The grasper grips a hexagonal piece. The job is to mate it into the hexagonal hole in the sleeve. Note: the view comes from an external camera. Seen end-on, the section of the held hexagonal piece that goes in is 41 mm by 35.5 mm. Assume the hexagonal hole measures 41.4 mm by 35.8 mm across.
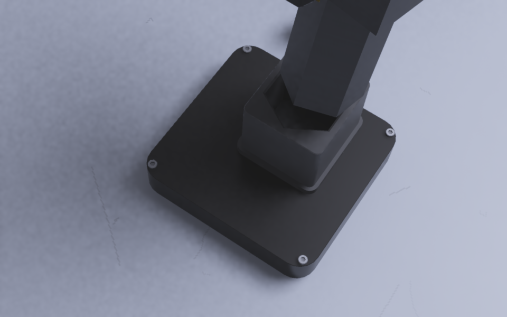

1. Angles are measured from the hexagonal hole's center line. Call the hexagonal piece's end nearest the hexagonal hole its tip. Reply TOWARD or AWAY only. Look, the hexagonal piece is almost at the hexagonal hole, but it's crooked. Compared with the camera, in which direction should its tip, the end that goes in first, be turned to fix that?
AWAY
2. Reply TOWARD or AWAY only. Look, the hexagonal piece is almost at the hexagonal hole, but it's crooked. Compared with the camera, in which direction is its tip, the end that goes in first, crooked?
TOWARD
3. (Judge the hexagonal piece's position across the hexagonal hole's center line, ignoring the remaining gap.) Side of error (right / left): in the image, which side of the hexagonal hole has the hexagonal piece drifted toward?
Right
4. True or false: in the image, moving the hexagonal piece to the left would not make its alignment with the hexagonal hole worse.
True
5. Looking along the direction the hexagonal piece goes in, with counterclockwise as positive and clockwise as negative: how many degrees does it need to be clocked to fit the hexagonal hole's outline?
10.3°
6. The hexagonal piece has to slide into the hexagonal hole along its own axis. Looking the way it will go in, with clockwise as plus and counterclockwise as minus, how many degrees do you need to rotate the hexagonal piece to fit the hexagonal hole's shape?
-10.3°
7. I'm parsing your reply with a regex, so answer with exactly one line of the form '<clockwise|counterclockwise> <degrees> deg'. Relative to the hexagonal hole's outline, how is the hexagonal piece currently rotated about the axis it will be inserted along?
clockwise 10.3 deg
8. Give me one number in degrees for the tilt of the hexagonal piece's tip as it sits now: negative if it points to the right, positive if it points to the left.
+5.1°
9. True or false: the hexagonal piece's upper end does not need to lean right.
true
